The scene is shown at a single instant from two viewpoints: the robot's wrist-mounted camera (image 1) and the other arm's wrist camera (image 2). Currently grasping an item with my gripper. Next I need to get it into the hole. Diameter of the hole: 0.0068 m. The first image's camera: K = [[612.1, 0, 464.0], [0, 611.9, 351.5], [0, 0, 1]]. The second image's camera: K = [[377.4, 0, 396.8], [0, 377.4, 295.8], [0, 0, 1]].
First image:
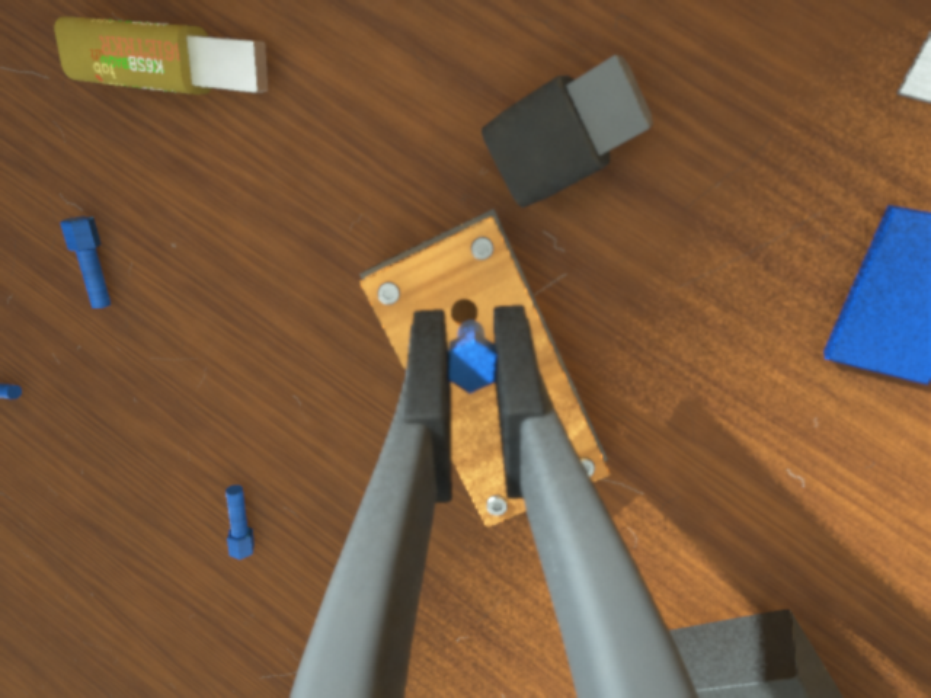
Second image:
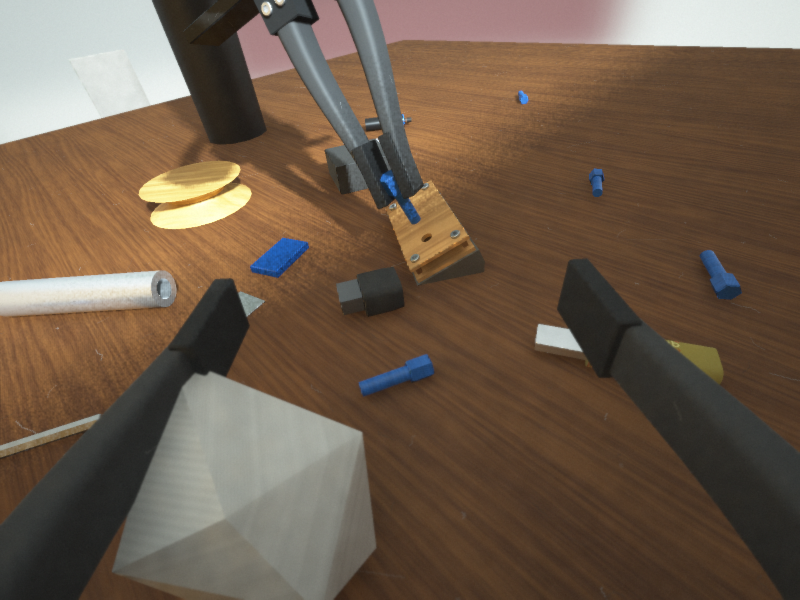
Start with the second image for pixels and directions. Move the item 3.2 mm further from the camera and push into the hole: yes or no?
No. That move goes the wrong way. Move the item 3.2 mm nearer to the camera. Then slide it straight in.
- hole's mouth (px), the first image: [464, 312]
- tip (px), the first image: [471, 333]
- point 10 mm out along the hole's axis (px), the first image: [464, 320]
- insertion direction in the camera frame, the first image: [0.00, -0.24, 0.97]
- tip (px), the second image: [415, 220]
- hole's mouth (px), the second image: [426, 237]
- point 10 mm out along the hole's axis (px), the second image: [418, 224]
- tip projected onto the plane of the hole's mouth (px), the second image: [424, 235]
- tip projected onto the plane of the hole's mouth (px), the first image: [470, 323]
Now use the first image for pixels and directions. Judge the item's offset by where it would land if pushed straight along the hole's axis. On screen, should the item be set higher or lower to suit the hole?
higher
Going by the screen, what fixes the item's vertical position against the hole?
Bring it higher
